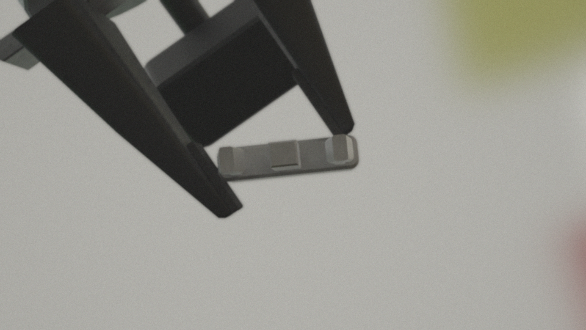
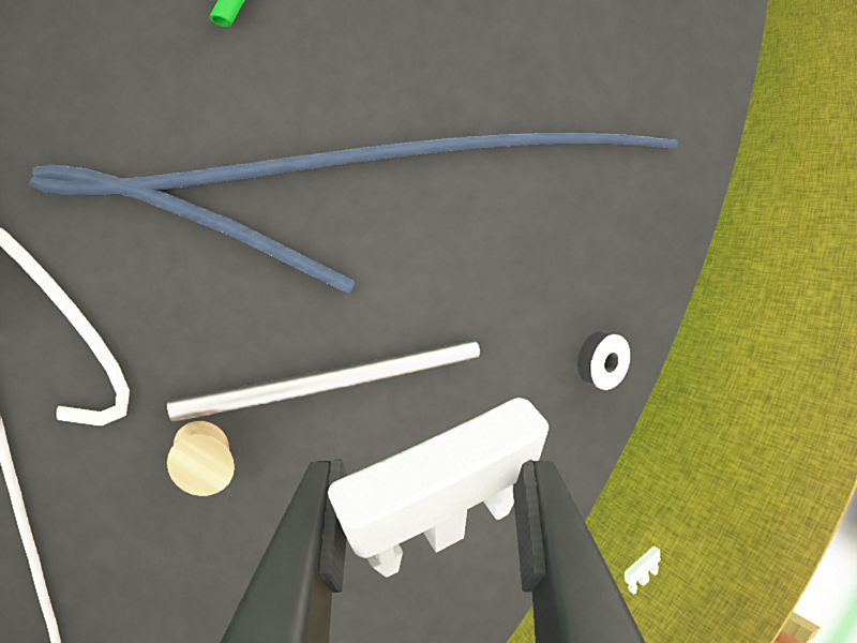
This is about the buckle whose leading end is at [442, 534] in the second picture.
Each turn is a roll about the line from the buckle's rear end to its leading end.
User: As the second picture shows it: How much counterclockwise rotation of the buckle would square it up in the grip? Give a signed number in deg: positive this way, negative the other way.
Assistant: -29

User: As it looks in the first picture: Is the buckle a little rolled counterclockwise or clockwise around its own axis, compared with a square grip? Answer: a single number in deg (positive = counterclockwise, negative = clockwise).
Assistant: -29

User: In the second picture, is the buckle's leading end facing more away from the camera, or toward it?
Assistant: Away
